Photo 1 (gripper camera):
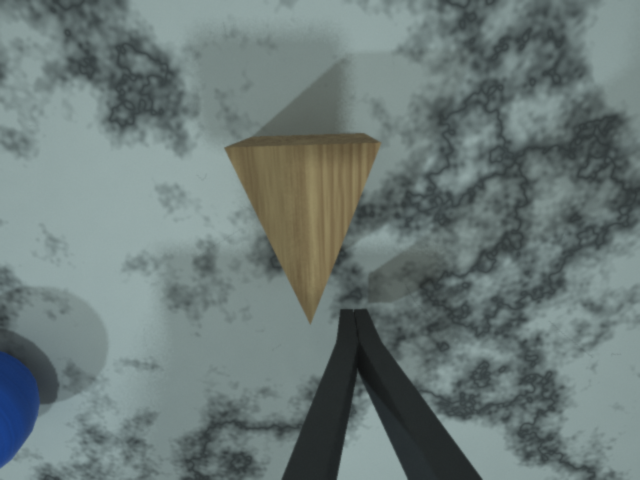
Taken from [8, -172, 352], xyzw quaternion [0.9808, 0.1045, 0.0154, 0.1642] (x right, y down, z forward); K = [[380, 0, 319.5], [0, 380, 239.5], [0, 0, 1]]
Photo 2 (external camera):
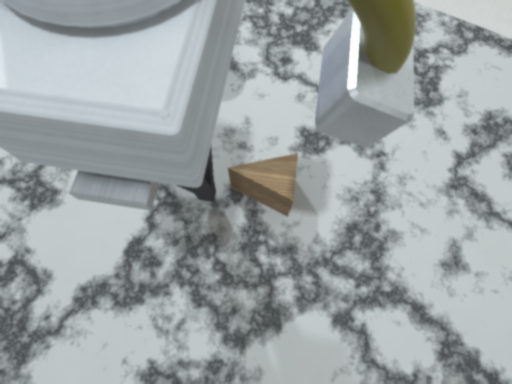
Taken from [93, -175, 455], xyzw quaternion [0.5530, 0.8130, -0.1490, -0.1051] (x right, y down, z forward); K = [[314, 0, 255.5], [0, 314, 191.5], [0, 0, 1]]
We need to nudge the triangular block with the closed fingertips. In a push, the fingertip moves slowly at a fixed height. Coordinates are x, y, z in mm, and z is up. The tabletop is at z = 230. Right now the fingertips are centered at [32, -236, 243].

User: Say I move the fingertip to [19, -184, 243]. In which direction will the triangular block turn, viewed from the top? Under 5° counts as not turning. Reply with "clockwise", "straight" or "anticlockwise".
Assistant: anticlockwise

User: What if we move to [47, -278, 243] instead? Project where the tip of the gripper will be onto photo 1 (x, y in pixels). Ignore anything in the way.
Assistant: [365, 430]

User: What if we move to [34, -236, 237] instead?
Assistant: [358, 316]

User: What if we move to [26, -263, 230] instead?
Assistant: [317, 363]

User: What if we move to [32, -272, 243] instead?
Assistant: [329, 411]
